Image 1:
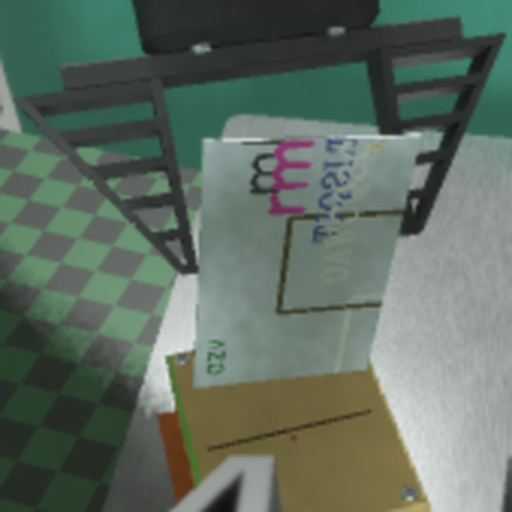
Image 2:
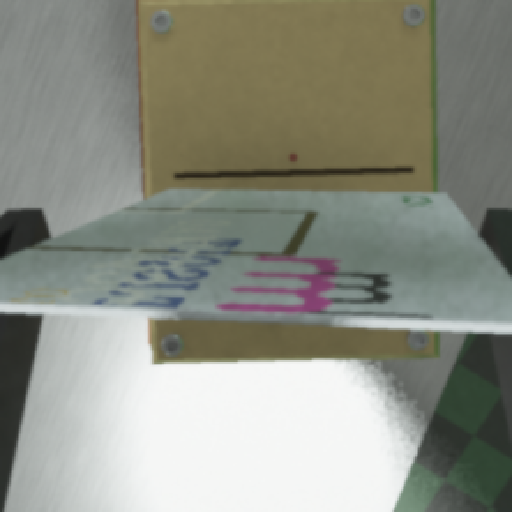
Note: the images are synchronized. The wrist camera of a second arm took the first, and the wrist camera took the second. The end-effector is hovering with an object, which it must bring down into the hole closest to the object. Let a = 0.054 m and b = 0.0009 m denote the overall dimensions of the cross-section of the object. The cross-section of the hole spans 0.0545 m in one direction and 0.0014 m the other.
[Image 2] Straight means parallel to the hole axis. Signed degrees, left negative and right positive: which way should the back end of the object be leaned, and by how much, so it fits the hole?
+8°
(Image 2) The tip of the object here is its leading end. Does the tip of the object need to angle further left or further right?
Further left
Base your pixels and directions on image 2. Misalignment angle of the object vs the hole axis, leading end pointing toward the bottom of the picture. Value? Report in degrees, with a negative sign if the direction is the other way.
-1
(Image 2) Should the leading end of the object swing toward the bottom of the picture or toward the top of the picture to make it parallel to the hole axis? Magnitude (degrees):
down, 1°
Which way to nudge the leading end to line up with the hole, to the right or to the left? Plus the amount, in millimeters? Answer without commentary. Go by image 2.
left, 1.3 mm
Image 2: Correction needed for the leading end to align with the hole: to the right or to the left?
left
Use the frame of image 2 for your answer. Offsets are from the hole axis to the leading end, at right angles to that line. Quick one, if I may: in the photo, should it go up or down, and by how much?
Up, 2.1 mm
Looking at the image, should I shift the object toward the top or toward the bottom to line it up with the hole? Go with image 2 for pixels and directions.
Shift it toward the top of the image.
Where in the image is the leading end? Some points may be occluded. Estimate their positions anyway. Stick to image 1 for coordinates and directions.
[282, 377]
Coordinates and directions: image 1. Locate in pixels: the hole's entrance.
[290, 430]
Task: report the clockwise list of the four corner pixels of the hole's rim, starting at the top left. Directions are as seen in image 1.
[209, 447], [368, 410], [369, 413], [210, 450]
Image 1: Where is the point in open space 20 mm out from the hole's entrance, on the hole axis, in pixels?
[288, 391]
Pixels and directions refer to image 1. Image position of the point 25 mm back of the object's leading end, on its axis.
[290, 319]
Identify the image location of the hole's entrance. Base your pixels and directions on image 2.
[293, 172]
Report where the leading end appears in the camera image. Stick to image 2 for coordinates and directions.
[304, 193]
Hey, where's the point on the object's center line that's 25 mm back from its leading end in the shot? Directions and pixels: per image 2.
[290, 211]
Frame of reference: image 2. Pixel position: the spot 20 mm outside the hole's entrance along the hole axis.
[297, 180]
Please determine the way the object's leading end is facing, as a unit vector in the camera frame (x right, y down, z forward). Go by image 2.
[0.14, -0.07, 0.99]
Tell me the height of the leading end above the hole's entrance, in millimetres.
24.4 mm
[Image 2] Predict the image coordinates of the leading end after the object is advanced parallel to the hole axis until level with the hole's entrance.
[299, 181]
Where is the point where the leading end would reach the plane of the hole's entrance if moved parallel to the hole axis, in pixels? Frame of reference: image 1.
[285, 425]
